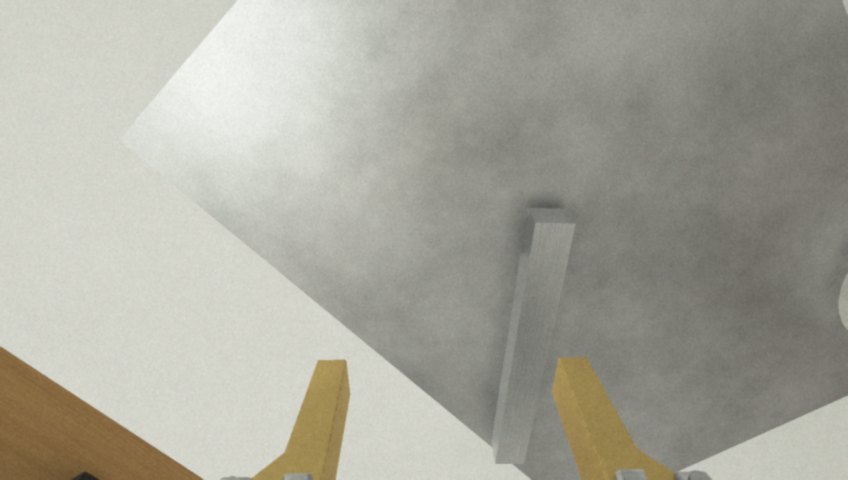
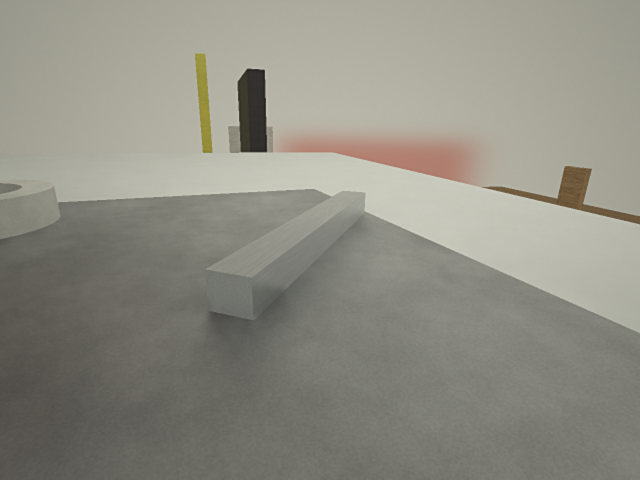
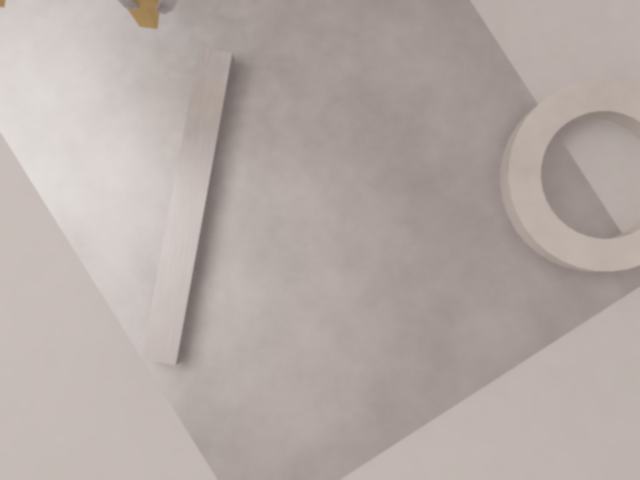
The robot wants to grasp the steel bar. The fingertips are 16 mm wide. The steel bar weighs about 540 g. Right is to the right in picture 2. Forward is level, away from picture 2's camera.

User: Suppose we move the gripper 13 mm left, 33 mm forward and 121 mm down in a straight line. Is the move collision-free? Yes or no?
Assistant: No
